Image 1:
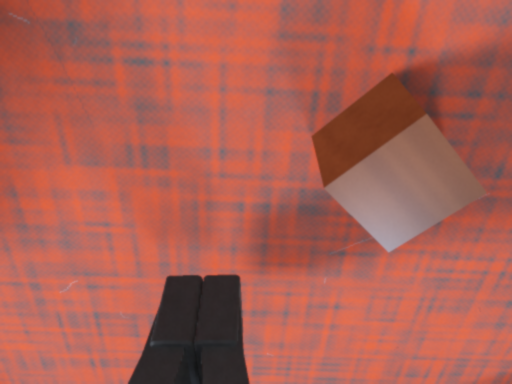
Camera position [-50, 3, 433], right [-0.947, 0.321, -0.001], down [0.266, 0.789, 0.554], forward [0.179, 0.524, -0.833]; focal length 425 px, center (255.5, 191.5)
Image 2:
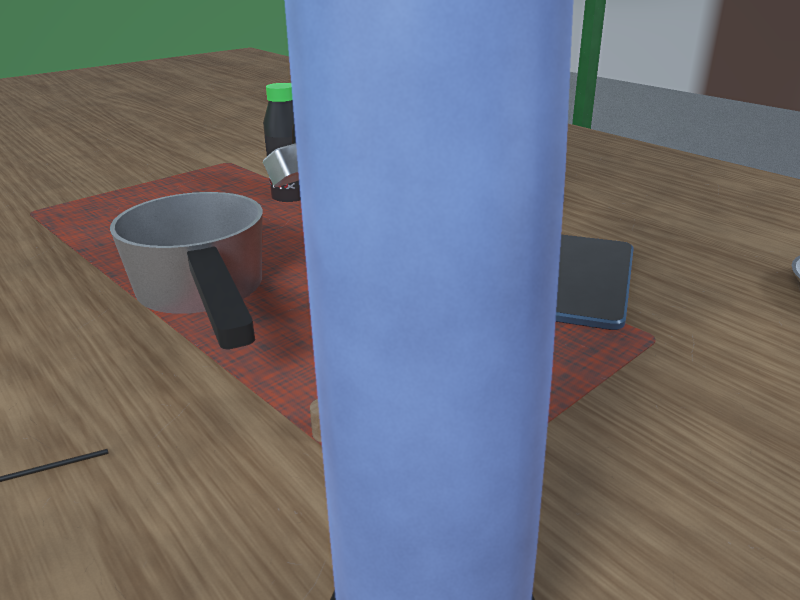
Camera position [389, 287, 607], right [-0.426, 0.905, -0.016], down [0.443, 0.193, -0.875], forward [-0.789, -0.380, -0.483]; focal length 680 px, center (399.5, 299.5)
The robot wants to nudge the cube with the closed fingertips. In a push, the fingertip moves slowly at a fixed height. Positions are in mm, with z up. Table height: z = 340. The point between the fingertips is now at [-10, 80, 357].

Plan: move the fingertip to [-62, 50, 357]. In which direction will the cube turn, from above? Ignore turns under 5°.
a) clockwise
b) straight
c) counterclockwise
a

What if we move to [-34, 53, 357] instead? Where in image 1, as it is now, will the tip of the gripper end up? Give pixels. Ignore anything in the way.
[260, 196]

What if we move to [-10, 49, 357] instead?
[153, 213]

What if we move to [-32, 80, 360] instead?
[289, 294]
